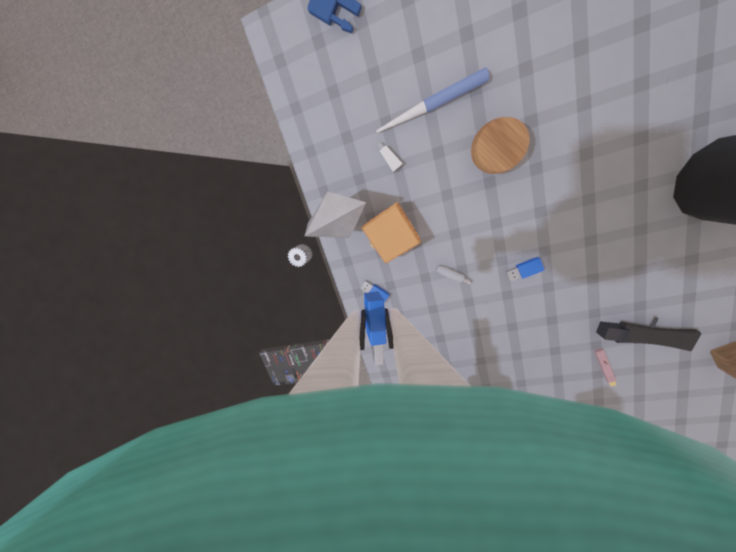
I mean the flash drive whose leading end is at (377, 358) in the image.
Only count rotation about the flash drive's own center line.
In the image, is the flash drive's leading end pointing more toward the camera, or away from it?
Away
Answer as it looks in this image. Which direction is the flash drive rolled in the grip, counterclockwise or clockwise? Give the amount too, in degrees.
Counterclockwise, 9°
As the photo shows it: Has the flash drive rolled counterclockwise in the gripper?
Yes
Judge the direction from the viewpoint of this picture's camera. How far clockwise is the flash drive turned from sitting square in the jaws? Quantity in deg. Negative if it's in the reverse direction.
-9
